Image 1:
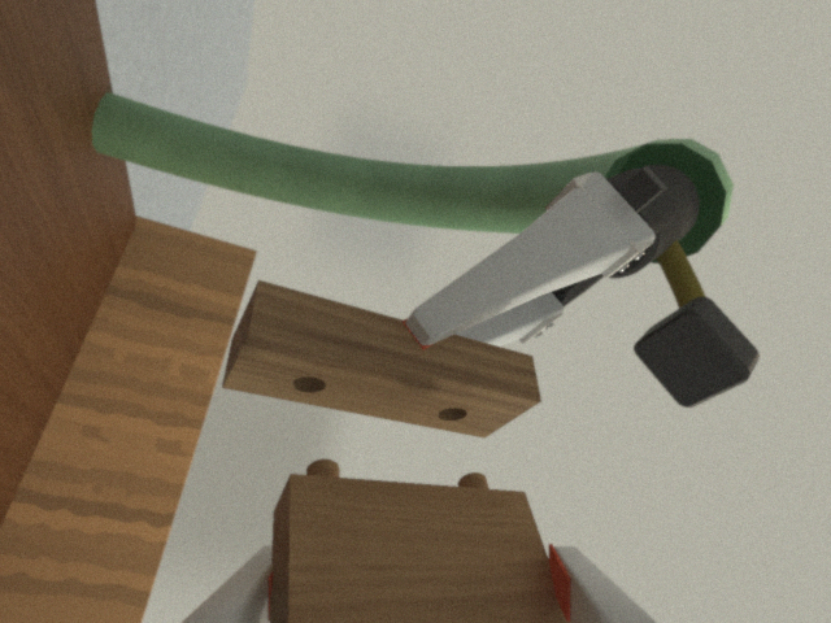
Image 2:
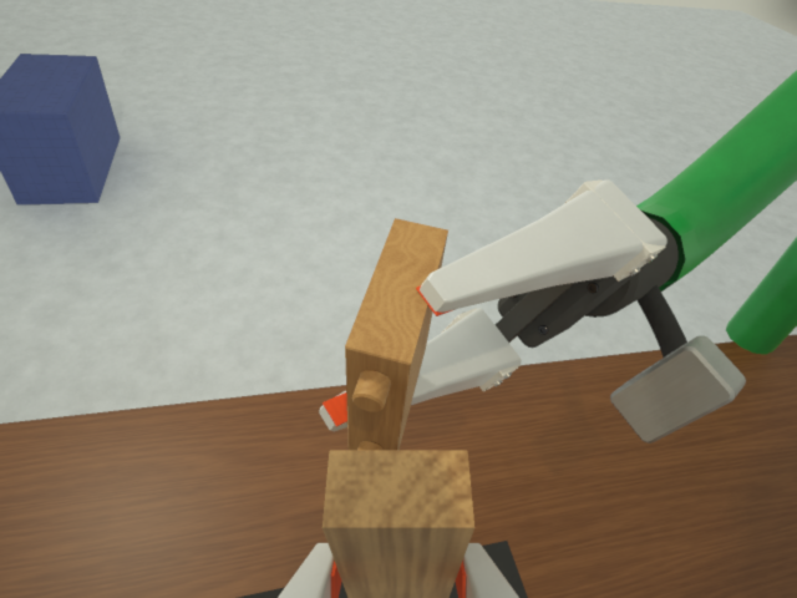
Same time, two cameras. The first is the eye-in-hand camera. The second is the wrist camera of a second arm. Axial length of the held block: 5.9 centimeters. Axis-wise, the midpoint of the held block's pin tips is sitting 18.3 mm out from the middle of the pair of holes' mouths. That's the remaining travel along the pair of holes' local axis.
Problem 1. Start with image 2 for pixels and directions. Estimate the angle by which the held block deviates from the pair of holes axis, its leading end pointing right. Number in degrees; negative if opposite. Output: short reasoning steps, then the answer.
Leading end at (366, 440)
50 mm back along its center line: (406, 310)
If it were straight, that would be at (371, 308)
The difference has a component of 34.9 px right
At about 2.82 px/mm, that's 34.9 / 2.82 = 12.4 mm
Its back end leans asin(12.4 / 50) = 14° that way, so its leading end points left
So: -14

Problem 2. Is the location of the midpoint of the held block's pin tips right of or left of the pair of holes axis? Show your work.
Leading end at (366, 440), pair of holes at (386, 514)
Gap along the axis ≈ 18.3 mm
Pushed straight in, it lands at (363, 504)
Its miss has a component of 23.8 px left
Scale that way ≈ 3.66 px/mm
Offset = 23.8 / 3.66 = 6.5 mm
So: Left

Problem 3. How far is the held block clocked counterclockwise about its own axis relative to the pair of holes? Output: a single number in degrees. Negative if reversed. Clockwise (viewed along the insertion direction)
4

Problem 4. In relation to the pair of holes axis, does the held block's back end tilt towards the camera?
Yes

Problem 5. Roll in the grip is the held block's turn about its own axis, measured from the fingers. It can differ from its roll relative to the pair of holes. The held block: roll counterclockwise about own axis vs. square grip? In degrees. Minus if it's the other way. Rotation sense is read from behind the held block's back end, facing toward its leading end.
-23

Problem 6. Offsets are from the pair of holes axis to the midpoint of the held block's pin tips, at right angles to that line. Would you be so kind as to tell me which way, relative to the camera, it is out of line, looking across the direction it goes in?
Toward the camera

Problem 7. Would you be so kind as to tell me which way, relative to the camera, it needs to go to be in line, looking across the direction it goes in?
Away from the camera
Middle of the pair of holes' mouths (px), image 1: (384, 400)
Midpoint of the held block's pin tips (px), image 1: (401, 473)
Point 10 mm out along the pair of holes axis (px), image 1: (384, 433)
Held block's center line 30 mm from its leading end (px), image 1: (419, 583)
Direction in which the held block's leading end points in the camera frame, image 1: [-0.16, -0.65, 0.74]
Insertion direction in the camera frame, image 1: [-0.03, -0.81, 0.59]
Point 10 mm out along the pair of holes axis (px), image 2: (387, 479)
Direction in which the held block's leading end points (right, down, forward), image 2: [-0.25, 0.75, -0.62]
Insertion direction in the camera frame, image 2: [0.00, 0.76, -0.65]
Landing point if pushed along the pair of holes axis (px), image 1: (400, 413)

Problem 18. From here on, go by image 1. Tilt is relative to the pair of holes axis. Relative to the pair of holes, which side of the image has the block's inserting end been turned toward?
Left

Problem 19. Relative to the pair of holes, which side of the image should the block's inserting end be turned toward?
Right
